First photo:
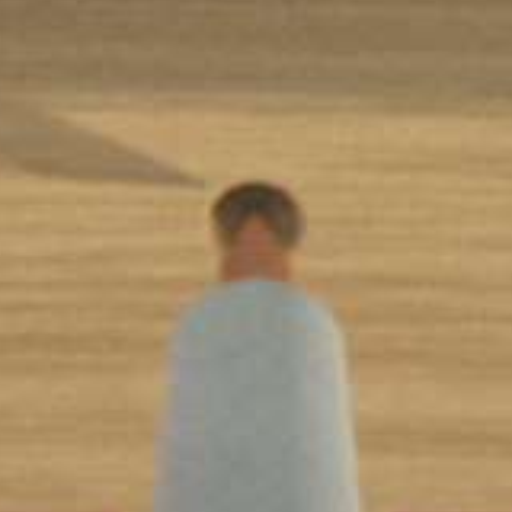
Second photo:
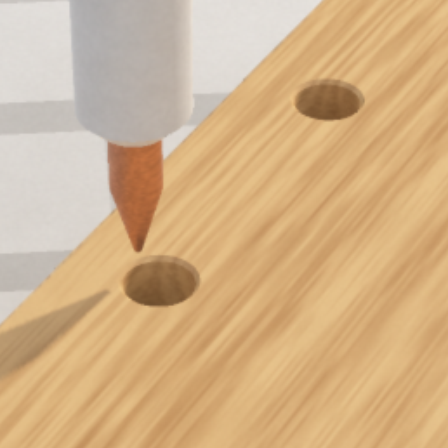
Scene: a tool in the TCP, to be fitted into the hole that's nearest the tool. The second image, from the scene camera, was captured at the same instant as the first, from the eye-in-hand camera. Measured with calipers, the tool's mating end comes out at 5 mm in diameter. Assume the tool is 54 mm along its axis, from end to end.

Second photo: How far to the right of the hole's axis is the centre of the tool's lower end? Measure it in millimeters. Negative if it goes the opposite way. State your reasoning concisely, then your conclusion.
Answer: Leading end at (138, 249), hole at (159, 280)
Gap along the axis ≈ 2.8 mm
Pushed straight in, it lands at (138, 273)
Its miss has a component of 20.3 px to the left
Scale that way ≈ 10.51 px/mm
Offset = 20.3 / 10.51 = 1.9 mm
Answer: -1.9

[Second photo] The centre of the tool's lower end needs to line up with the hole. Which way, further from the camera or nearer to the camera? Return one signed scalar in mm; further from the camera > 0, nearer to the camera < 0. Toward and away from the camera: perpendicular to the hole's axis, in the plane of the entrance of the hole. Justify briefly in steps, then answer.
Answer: The second photo: leading end at (138, 249), hole at (159, 280)
The first photo: leading end at (255, 217), hole at (254, 225)
Let g be the gap along the axis, d the offset away from the second photo's camera, and s the offset to the right in the second photo
s ≈ -1.9 mm
In the second photo it looks 2.9 mm out along the axis: 0.78 g + 0.63 d = 2.9
In the first photo it looks 0.1 mm across the axis (right is positive): 0.88 d + 0.48 s = 0.1
Solving: g = 2.8 mm, d = 1.2 mm
Answer: -1.2

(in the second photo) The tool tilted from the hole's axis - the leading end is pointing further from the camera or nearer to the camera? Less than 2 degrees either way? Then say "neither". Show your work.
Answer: Leading end at (138, 249)
20 mm back along its center line: (132, 73)
If it were straight, that would be at (134, 71)
The difference has a component of 1.5 px nearer to the camera
At about 6.23 px/mm, that's 1.5 / 6.23 = 0.2 mm
Its rear end leans asin(0.2 / 20) = 1° that way, so its leading end points further from the camera
Answer: neither

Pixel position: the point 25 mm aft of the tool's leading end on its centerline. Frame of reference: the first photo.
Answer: (255, 447)

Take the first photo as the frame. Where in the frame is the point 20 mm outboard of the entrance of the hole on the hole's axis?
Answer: (258, 391)

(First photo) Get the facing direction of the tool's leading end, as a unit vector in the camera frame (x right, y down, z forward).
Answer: [0.00, -0.44, 0.90]

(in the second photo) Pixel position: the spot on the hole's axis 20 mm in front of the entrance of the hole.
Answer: (156, 105)

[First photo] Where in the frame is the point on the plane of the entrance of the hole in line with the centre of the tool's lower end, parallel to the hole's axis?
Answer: (255, 199)
